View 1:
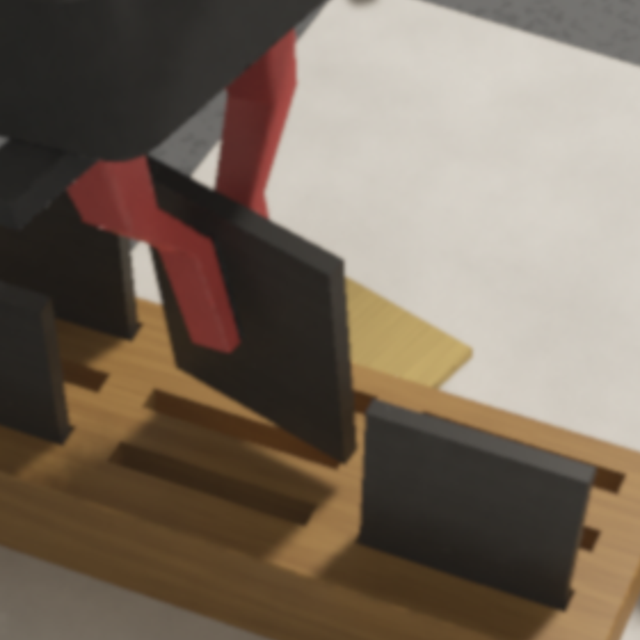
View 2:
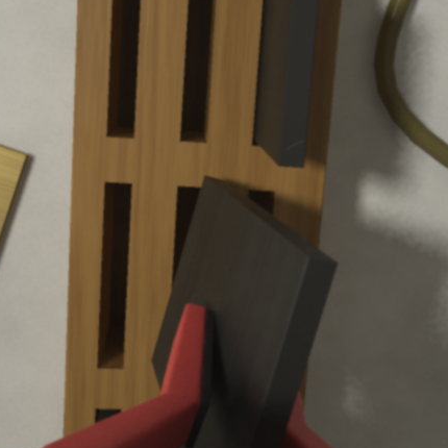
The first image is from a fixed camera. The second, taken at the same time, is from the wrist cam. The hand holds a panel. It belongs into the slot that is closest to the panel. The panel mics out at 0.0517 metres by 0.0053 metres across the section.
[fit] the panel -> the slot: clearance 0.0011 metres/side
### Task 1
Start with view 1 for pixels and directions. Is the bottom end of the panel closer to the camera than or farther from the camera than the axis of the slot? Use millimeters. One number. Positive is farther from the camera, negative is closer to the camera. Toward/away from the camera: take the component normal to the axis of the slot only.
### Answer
-2.6

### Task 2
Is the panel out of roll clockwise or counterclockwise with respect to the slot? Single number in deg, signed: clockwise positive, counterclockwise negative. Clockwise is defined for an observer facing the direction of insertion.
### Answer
13

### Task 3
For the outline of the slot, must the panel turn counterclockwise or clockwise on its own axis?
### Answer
counterclockwise

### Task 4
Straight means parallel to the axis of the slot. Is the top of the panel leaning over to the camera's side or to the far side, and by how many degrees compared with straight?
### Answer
To the camera's side, 10 degrees.

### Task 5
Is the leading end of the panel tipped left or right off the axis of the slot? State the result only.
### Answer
right
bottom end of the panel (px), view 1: [265, 408]
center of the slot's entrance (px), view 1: [244, 428]
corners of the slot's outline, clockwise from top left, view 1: [153, 387], [348, 449], [337, 470], [141, 407]
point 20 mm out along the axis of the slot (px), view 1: [242, 370]
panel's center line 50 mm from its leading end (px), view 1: [246, 280]
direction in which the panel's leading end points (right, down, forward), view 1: [0.08, 0.36, 0.93]
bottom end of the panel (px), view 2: [186, 270]
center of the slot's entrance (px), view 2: [185, 280]
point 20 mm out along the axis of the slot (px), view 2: [185, 307]
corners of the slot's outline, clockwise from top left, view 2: [177, 185], [204, 187], [192, 371], [166, 370]
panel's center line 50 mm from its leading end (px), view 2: [237, 353]
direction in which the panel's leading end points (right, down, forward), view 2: [-0.27, -0.16, 0.95]
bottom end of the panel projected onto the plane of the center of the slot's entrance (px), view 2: [186, 259]
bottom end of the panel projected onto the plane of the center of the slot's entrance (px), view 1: [265, 435]
